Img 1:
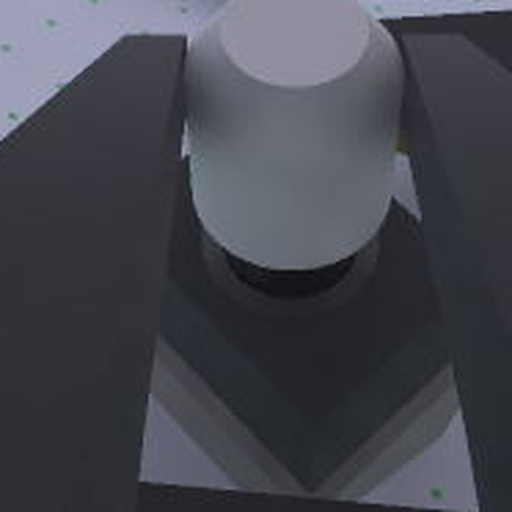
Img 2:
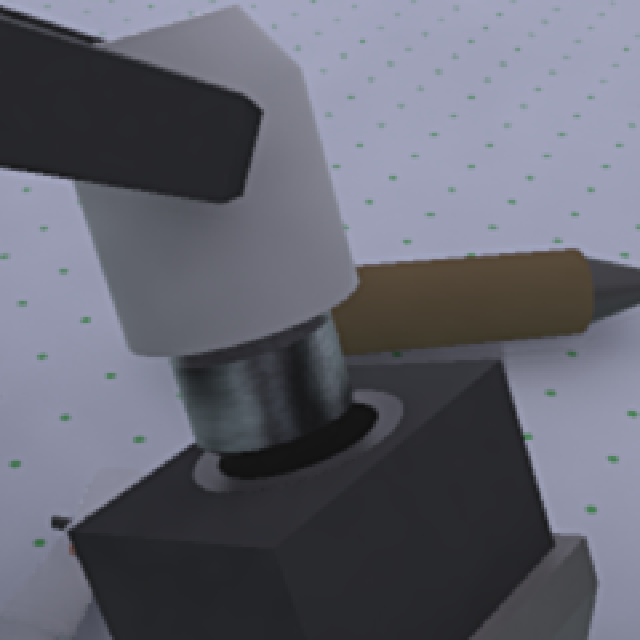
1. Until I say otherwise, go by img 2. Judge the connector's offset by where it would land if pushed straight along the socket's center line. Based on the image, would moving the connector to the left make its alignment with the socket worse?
Yes

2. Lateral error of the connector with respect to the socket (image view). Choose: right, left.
Left

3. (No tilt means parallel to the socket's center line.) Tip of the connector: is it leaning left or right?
Left.

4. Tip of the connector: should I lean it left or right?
Right.

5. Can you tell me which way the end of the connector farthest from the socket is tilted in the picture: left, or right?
Right
